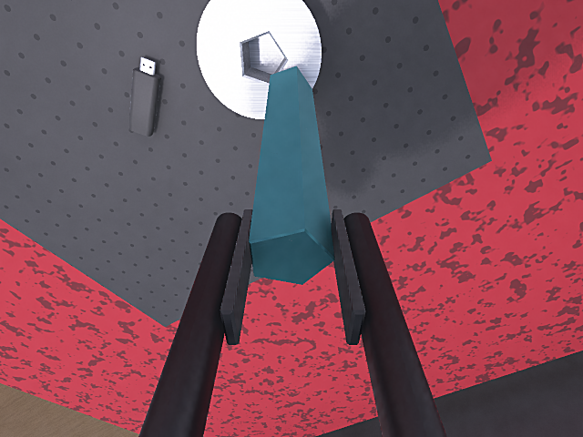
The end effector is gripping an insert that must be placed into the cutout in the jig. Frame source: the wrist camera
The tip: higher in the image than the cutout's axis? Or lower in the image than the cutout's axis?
lower

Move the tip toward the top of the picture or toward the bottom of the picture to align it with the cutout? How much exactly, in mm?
up, 11.8 mm

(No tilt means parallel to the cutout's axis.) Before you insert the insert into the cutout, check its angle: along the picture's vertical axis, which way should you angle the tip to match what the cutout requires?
Down

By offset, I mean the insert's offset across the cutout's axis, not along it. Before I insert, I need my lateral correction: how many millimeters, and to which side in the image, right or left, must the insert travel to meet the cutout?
12.5 mm, left
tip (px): [289, 88]
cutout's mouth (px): [262, 60]
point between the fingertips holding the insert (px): [292, 224]
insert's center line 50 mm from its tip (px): [289, 142]
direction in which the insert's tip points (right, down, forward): [-0.01, -0.69, 0.72]
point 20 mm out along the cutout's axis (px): [258, 67]
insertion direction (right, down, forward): [0.00, -0.57, 0.82]
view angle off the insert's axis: 20.8°
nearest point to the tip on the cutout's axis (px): [261, 60]
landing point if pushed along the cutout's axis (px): [289, 87]
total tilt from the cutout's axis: 9.1°
